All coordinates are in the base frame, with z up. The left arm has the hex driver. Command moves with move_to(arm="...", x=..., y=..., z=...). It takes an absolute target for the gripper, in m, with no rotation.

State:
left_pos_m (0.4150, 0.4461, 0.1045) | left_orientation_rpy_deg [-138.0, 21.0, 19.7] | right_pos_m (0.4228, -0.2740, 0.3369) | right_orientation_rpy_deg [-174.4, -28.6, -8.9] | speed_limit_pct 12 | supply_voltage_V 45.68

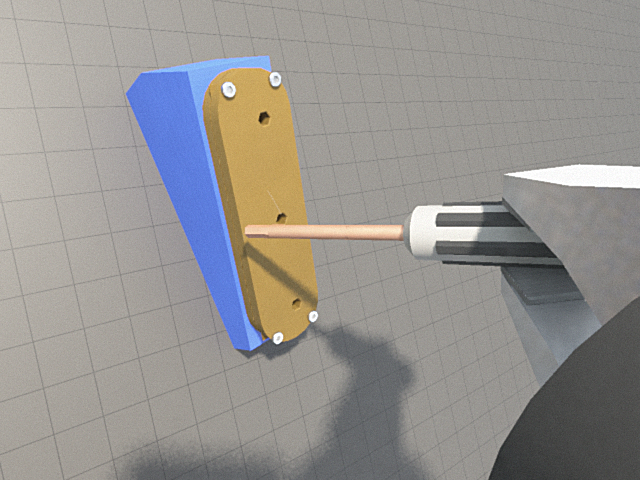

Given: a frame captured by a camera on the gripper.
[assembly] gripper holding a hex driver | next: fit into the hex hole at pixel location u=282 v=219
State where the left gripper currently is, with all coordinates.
(0.4150, 0.4461, 0.1045)
